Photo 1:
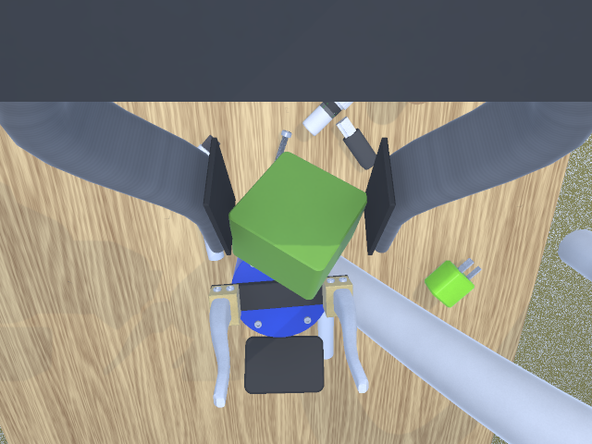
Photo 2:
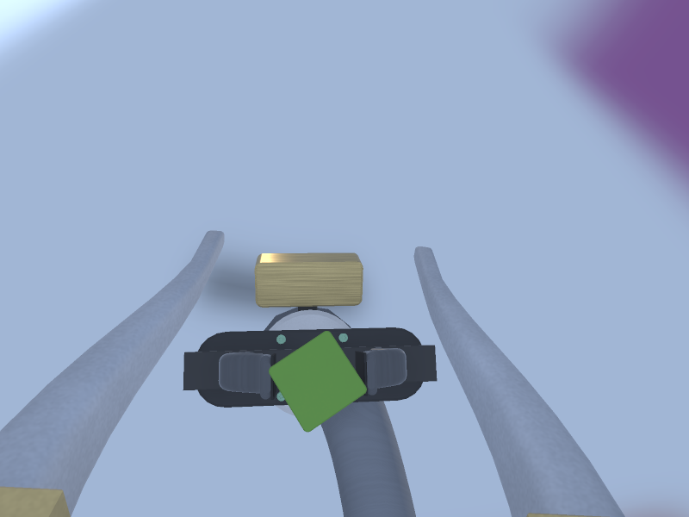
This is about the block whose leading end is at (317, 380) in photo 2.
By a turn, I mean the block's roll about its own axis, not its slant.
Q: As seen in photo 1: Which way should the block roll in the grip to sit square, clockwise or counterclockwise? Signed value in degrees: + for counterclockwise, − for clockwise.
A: 31
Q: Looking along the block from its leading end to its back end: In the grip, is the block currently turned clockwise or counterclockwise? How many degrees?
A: 31° counterclockwise
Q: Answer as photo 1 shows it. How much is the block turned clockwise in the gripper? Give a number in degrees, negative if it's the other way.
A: 31
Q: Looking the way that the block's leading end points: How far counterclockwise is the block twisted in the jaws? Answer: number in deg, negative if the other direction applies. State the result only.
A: -31
